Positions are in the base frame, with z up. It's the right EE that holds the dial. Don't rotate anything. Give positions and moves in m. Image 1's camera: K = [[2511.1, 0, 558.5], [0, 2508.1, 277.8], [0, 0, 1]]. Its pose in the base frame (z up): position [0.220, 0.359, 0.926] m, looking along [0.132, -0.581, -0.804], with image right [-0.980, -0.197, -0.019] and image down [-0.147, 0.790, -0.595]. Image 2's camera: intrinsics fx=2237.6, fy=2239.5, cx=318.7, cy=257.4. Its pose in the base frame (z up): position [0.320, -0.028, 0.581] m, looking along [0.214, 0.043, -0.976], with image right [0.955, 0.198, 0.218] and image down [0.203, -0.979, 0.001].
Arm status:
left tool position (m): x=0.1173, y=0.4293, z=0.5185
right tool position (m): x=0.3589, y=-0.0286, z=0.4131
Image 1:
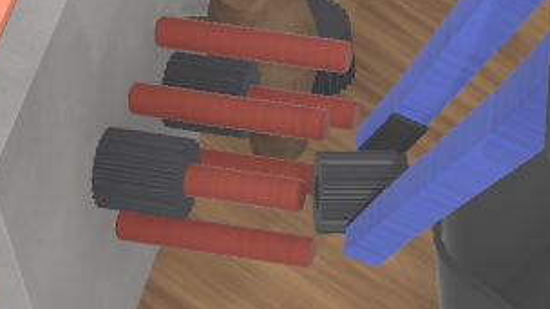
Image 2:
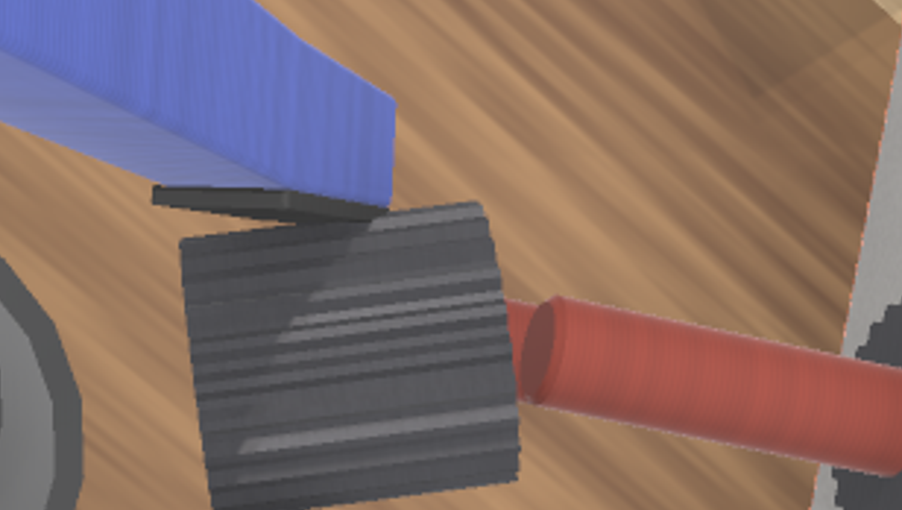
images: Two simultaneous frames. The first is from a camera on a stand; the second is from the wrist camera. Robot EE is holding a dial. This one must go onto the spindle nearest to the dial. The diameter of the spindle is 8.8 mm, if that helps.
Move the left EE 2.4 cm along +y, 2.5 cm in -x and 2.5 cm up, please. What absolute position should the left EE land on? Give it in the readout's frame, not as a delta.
x=0.0923, y=0.4533, z=0.5435
